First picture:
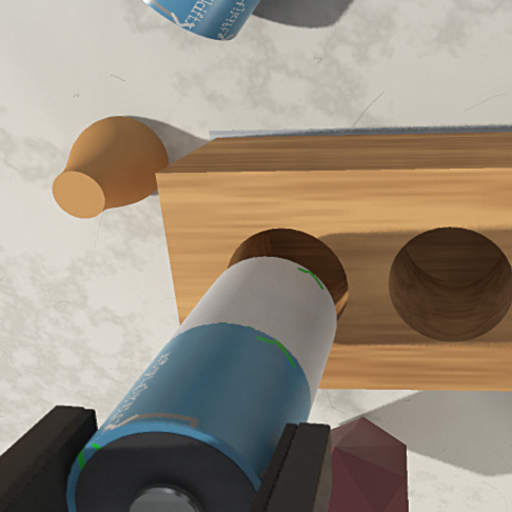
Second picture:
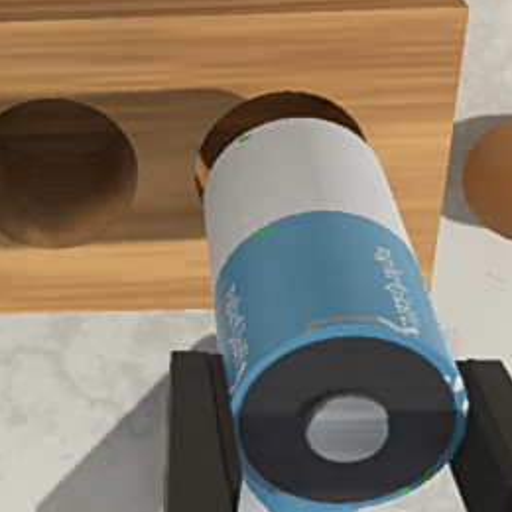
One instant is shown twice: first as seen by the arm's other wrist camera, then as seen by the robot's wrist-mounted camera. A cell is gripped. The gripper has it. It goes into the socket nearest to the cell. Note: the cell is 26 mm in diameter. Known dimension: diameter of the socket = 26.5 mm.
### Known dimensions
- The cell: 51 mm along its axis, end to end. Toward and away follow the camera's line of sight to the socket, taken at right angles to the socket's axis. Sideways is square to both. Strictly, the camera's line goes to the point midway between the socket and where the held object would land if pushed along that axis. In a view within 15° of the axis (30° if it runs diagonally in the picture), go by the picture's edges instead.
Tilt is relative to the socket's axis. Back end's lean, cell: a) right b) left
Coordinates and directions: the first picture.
a
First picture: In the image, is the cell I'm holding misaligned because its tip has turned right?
No
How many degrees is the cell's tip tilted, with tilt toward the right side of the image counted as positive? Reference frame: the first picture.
-2°
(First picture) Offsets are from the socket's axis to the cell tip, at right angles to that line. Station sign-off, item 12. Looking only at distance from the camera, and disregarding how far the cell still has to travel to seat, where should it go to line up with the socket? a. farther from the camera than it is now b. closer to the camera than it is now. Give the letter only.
b
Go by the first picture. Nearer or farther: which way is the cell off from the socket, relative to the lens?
Farther
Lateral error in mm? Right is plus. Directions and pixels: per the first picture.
1 mm
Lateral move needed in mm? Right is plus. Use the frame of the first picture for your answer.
-1 mm
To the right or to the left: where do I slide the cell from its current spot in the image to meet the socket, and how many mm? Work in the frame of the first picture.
To the left, 1 mm
